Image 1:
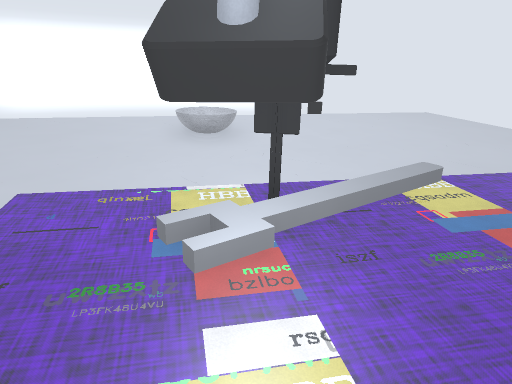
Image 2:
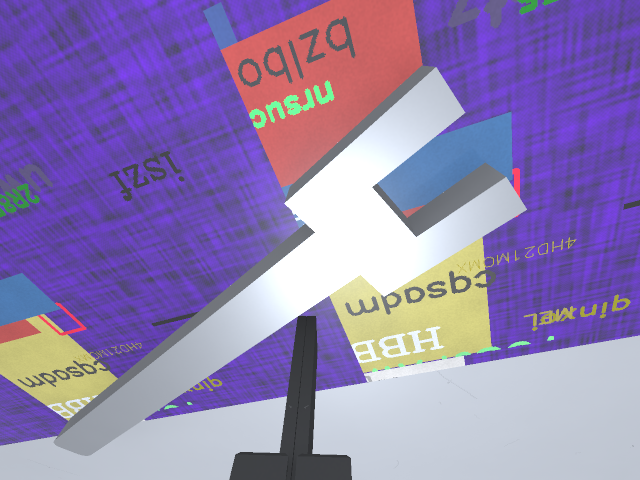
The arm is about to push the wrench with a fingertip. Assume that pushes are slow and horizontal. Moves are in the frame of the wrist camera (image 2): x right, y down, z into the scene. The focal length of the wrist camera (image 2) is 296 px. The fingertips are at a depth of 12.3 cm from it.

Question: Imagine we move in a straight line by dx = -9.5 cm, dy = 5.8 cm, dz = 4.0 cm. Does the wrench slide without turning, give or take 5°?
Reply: Yes.

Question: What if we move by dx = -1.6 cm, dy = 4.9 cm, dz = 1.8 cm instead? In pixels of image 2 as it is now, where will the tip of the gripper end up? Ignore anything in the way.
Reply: [276, 422]
